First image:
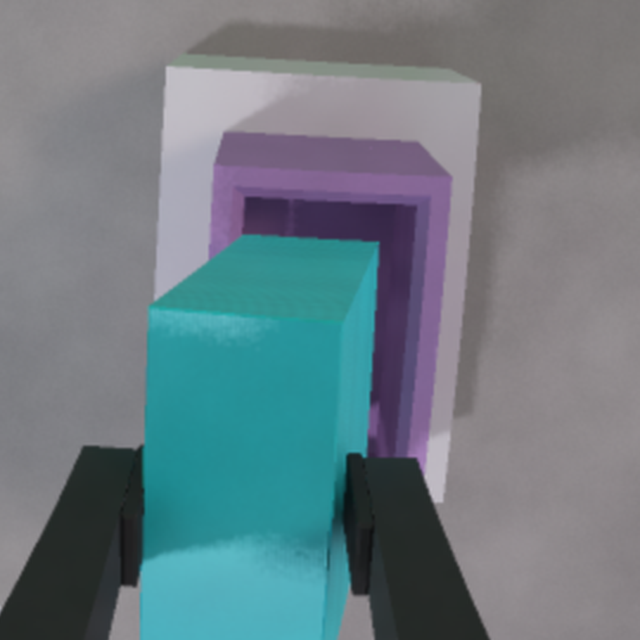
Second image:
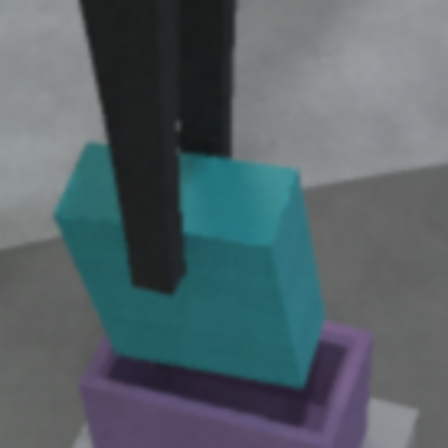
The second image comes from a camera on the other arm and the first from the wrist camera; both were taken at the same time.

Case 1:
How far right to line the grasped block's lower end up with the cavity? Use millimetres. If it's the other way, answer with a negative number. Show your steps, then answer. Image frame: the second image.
Leading end at (219, 335), cavity at (227, 357)
Gap along the axis ≈ 12.6 mm
Pushed straight in, it lands at (222, 366)
Its miss has a component of 5.2 px left
Scale that way ≈ 3.75 px/mm
Offset = 5.2 / 3.75 = 1.4 mm
Final answer: 1.4

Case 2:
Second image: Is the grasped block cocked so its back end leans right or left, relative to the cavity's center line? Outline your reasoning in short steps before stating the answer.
Leading end at (219, 335)
30 mm back along its center line: (198, 269)
If it were straight, that would be at (213, 255)
The difference has a component of 15.4 px left
At about 4.18 px/mm, that's 15.4 / 4.18 = 3.7 mm
Its back end leans asin(3.7 / 30) = 7° that way, so its leading end points right
Final answer: left

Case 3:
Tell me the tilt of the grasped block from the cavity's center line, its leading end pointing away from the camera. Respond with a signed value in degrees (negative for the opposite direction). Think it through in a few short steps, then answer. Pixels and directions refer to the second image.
Leading end at (219, 335)
30 mm back along its center line: (198, 269)
If it were straight, that would be at (213, 255)
The difference has a component of 11.0 px towards the camera
At about 3.0 px/mm, that's 11.0 / 3.0 = 3.7 mm
Its back end leans asin(3.7 / 30) = 7° that way, so its leading end points away from the camera
Final answer: 7

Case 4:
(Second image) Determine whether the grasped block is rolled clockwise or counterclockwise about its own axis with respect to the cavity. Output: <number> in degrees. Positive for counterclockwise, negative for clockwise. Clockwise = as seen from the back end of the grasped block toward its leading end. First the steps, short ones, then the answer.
Across its leading end, its midline runs from (129, 320) to (314, 352)
Matched to the cavity, that would run from (130, 318) to (314, 354)
So it's rolled about 1° counterclockwise
Final answer: 1

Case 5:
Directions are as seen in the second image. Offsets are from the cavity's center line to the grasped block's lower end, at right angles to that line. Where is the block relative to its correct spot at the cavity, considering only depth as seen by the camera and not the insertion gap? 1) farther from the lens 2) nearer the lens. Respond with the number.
2

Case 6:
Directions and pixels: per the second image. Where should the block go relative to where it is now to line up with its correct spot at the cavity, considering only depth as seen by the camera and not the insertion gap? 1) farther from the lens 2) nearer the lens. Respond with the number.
1
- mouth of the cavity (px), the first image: (319, 367)
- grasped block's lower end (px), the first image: (303, 390)
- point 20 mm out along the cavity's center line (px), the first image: (325, 407)
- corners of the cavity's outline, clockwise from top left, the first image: (244, 198), (418, 207), (390, 519), (225, 512)
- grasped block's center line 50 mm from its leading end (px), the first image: (250, 496)
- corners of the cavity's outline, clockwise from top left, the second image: (145, 294), (348, 342), (315, 426), (104, 374)
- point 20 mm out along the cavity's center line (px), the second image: (223, 308)
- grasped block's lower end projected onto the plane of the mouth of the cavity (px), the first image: (301, 365)
